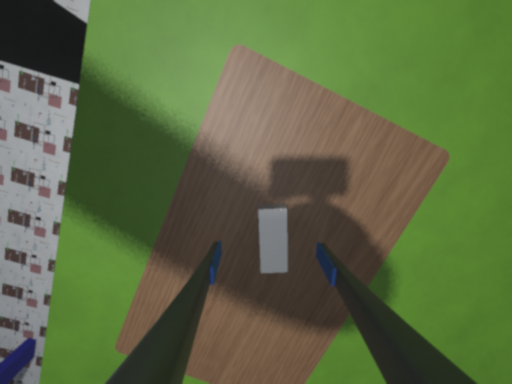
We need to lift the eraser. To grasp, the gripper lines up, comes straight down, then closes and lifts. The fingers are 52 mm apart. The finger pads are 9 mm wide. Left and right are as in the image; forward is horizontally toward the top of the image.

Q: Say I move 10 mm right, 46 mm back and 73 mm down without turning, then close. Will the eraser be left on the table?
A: No

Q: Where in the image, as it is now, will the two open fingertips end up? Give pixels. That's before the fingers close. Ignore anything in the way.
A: (244, 256) and (302, 257)

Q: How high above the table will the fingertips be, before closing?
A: 9 mm

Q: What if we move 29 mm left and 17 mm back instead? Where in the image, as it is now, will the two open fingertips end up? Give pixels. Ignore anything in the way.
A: (170, 275) and (262, 276)

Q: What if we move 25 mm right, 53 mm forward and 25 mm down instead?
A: (266, 148) and (352, 149)

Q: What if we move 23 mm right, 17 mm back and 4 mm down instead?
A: (263, 270) and (351, 271)

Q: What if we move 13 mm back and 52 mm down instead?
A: (231, 231) and (297, 232)
